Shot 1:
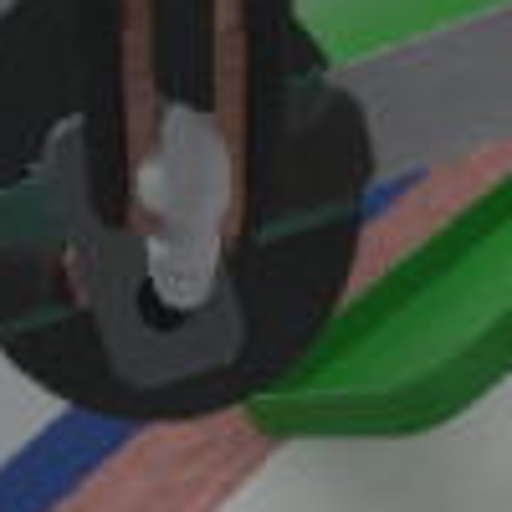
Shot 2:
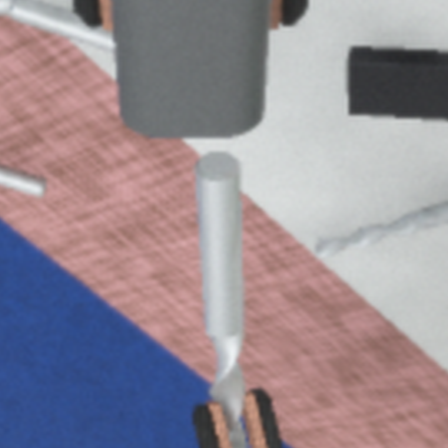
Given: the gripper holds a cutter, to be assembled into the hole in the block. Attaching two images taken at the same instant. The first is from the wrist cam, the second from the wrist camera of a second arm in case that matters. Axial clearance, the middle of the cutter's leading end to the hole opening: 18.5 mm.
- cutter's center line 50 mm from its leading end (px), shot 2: (228, 403)
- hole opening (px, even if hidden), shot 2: (192, 30)
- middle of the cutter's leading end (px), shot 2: (217, 162)
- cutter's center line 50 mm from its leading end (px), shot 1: (183, 205)
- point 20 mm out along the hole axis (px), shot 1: (155, 295)
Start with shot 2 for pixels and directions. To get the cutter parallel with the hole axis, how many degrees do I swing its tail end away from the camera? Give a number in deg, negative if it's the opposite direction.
2
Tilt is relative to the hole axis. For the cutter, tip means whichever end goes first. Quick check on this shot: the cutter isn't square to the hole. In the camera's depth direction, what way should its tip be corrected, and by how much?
Toward the camera, 2°
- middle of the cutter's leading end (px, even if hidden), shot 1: (183, 276)
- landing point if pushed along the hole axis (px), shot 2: (219, 34)
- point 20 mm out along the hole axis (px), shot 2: (193, 167)
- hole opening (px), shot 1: (164, 301)
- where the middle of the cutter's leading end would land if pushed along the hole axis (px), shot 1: (188, 284)
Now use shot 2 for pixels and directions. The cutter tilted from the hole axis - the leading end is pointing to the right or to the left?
left
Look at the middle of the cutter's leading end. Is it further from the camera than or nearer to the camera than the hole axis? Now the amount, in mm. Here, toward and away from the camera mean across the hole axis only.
nearer, 0.8 mm
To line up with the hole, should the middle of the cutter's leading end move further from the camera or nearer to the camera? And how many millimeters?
further, 0.8 mm
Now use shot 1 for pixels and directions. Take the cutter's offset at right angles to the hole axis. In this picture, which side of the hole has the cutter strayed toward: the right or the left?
It has strayed toward the right.
